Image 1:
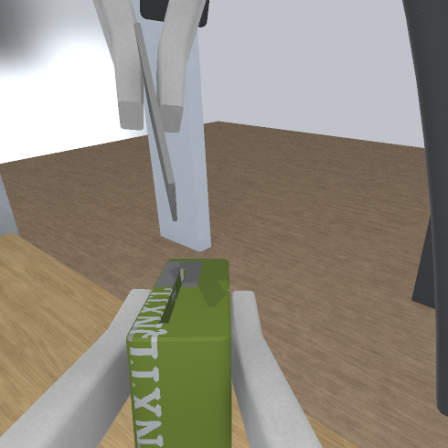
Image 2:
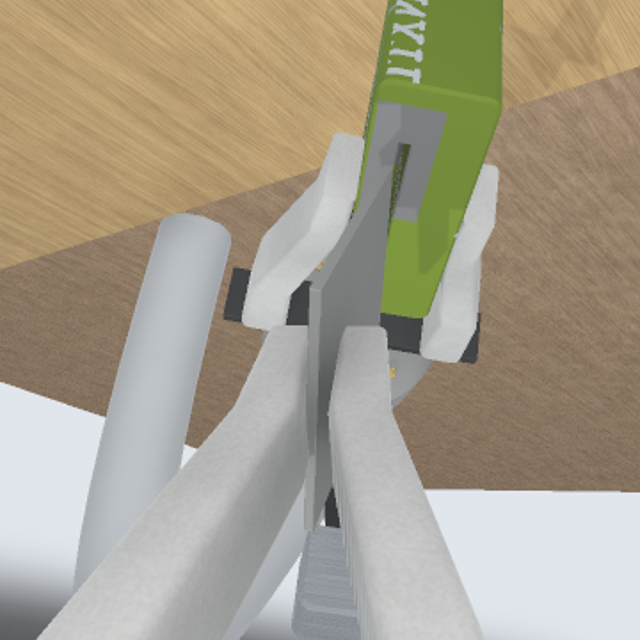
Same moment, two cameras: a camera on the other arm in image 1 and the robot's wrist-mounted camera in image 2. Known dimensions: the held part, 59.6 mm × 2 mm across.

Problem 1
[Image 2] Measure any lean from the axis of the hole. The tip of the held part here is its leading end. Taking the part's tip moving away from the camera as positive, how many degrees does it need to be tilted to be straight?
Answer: -19°
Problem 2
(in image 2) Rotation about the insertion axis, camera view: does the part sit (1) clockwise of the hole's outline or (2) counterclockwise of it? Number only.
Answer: 2
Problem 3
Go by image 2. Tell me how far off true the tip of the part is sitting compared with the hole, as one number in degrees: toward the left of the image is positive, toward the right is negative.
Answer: -10°
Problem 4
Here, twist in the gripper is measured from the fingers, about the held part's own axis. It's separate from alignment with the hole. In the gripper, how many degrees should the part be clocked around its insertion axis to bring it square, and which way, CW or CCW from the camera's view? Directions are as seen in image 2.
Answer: 5° CCW
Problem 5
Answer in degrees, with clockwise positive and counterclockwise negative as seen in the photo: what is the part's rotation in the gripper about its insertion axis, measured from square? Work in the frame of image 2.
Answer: +5°
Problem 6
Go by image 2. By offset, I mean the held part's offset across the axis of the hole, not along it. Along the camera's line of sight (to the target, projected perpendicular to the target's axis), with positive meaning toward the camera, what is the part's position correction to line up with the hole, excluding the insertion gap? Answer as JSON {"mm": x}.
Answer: {"mm": -13}
